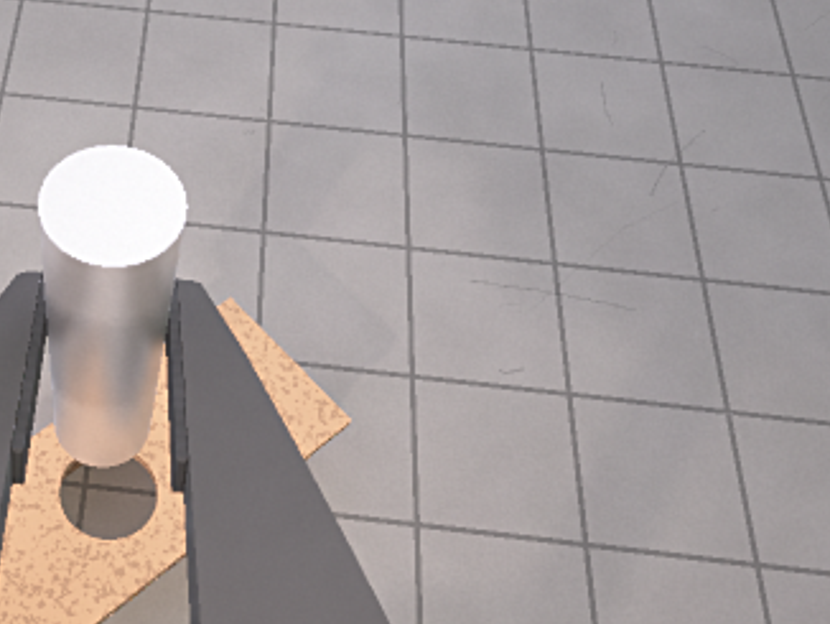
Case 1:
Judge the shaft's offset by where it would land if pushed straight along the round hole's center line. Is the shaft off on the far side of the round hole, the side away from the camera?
Yes
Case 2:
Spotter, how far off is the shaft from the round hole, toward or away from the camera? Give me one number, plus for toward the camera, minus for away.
-6.0 mm
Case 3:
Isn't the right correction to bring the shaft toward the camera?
Yes
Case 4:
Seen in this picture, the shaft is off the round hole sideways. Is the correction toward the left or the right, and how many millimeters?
Toward the right, 2.0 mm
